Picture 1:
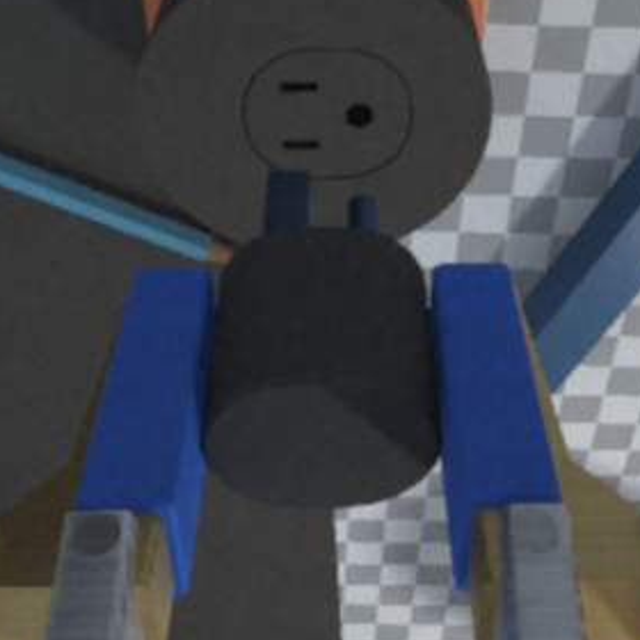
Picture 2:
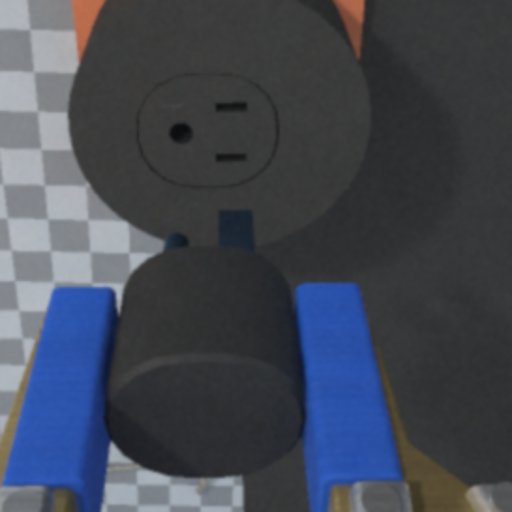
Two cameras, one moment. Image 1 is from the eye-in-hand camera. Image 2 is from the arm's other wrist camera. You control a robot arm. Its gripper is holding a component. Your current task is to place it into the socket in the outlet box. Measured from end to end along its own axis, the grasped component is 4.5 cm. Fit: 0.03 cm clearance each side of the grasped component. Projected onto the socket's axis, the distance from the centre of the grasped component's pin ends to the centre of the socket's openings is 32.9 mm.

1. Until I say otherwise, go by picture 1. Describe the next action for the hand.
Move the component 5 mm away from the viewer. Then guide it straight in.
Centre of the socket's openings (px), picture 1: [327, 116]
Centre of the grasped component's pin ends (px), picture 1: [324, 205]
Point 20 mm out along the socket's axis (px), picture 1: [326, 181]
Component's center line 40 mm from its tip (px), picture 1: [321, 418]
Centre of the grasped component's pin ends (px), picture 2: [208, 241]
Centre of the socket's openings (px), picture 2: [207, 133]
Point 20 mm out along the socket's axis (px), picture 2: [207, 181]
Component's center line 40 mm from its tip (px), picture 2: [205, 399]
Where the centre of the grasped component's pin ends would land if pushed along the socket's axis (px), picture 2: [209, 153]
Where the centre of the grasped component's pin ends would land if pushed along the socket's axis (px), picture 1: [325, 92]
